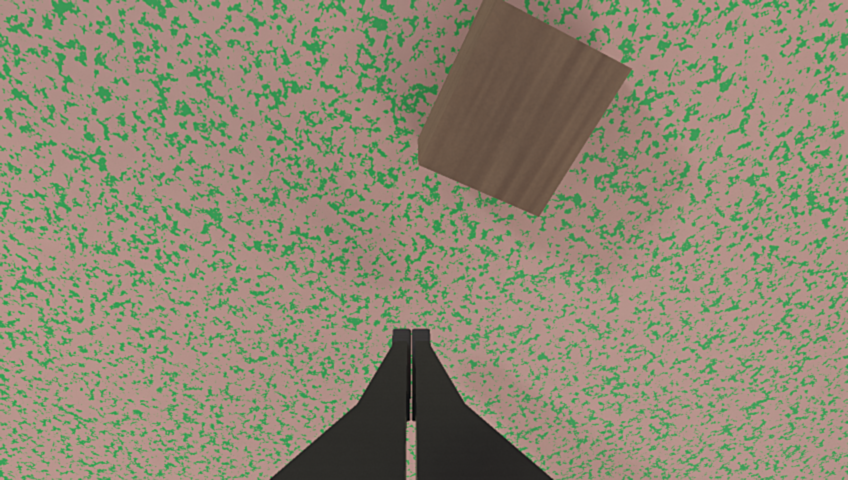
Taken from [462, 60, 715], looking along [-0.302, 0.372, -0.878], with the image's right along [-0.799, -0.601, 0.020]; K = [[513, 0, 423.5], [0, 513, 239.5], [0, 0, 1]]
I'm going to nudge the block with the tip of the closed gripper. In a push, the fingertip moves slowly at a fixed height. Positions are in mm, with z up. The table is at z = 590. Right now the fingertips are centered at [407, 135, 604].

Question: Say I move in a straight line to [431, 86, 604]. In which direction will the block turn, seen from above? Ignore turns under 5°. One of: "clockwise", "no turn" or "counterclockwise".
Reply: clockwise
